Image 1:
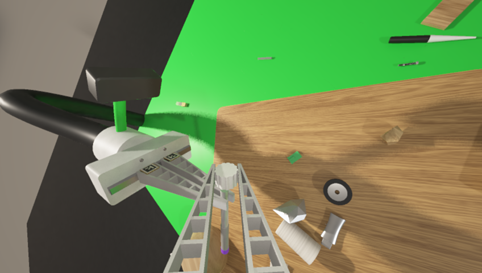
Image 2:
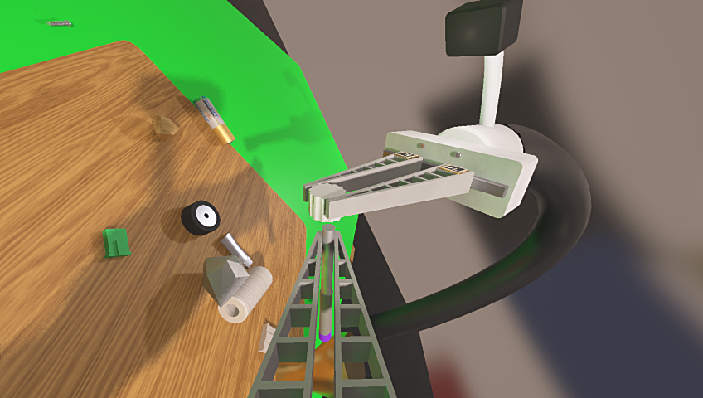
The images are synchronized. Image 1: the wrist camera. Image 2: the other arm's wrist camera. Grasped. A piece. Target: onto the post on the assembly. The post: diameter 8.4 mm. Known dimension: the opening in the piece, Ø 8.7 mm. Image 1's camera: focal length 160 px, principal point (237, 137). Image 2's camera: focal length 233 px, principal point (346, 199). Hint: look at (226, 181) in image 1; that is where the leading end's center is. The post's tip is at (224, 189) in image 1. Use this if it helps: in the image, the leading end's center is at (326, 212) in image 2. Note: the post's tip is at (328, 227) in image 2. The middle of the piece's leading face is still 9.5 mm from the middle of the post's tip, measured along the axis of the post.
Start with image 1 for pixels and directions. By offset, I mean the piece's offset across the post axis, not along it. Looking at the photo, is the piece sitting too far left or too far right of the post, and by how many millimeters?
Too far right, 2.4 mm

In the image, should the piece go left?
Yes

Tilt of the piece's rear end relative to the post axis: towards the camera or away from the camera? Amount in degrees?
0°
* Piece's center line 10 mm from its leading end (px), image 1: (226, 173)
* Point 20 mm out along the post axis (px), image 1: (224, 173)
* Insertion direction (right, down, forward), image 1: [-0.03, 0.89, 0.45]
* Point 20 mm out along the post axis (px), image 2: (329, 198)
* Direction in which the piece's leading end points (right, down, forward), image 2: [-0.09, 0.89, 0.45]
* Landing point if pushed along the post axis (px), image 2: (326, 225)
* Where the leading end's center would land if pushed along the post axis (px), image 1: (226, 189)

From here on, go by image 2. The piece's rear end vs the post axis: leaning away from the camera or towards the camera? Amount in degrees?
2° towards
